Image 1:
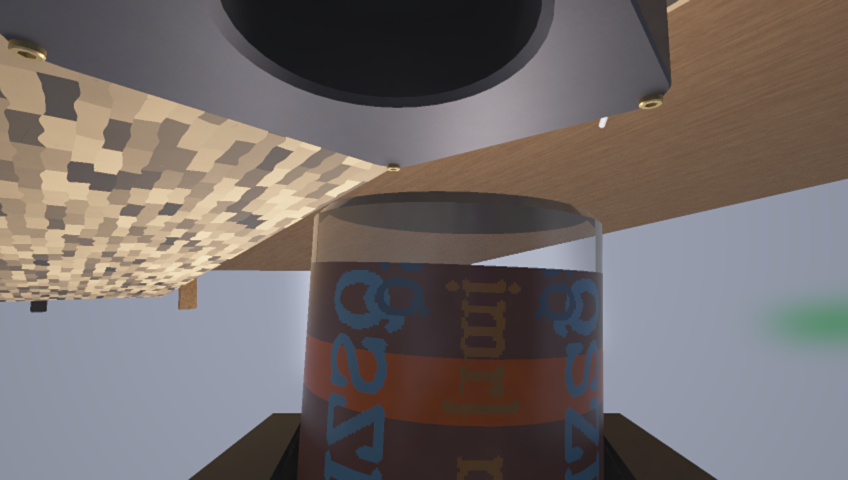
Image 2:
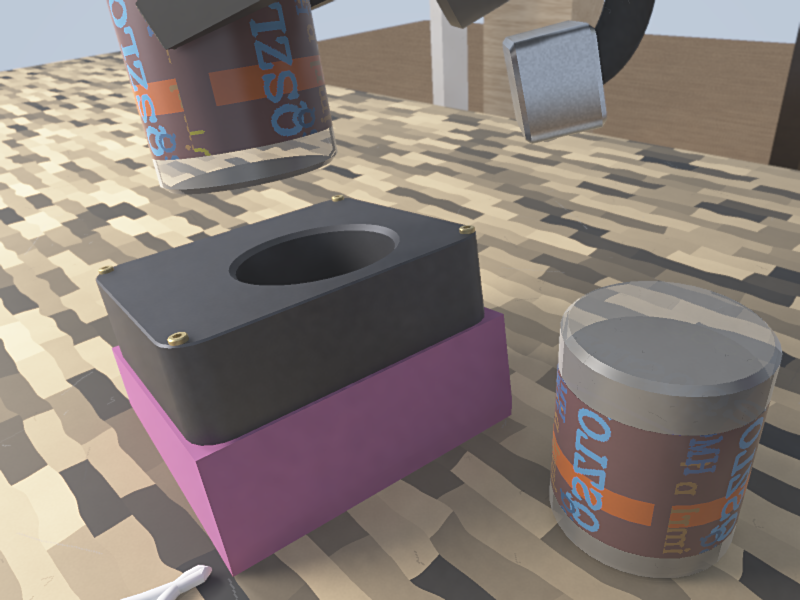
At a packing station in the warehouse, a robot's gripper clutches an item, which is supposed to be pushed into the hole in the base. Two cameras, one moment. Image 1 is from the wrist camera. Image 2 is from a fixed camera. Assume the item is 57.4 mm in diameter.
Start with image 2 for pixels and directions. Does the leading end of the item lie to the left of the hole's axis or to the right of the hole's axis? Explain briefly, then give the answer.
Leading end at (252, 173), hole at (314, 251)
Gap along the axis ≈ 33.8 mm
Pushed straight in, it lands at (275, 269)
Its miss has a component of 42.4 px to the left
Scale that way ≈ 2.85 px/mm
Offset = 42.4 / 2.85 = 14.9 mm
Answer: Left
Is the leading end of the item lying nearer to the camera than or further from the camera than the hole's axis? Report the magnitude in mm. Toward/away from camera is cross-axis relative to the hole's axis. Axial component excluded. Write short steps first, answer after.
Image 2: leading end at (252, 173), hole at (314, 251)
Image 1: leading end at (454, 219), hole at (384, 36)
Let g be the gap along the axis, d the offset away from image 2's camera, and s the offset to the right in image 2
s ≈ -14.9 mm
In image 2 it looks 29.0 mm out along the axis: 0.95 g + 0.3 d + 0.01 s = 29.0
In image 1 it looks 15.4 mm across the axis (right is positive): -0.91 d - 0.4 s = 15.4
Solving: g = 34.0 mm, d = -10.4 mm
Answer: 10.4 mm nearer
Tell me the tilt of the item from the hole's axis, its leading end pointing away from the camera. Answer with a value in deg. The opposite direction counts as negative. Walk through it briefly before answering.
If it were straight, the item would be seen about 80° from end-on
It's seen about 82° from end-on
Its tail end leans 82 - 80 = 2° further from the camera, so its leading end points nearer to the camera
Answer: -2
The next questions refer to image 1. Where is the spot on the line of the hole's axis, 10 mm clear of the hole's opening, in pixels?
(384, 86)
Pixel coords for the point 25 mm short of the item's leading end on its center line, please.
(450, 339)
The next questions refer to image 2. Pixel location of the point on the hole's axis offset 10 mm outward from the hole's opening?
(309, 225)
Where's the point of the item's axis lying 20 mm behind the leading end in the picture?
(237, 110)
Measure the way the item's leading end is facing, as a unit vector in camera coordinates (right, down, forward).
[0.15, 0.92, 0.36]
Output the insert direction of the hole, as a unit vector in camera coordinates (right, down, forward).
[0.15, 0.91, 0.39]
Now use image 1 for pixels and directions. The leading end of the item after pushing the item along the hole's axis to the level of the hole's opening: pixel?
(454, 68)
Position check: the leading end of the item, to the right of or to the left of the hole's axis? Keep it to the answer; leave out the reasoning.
Right
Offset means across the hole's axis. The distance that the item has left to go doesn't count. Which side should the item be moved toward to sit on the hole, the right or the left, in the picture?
left
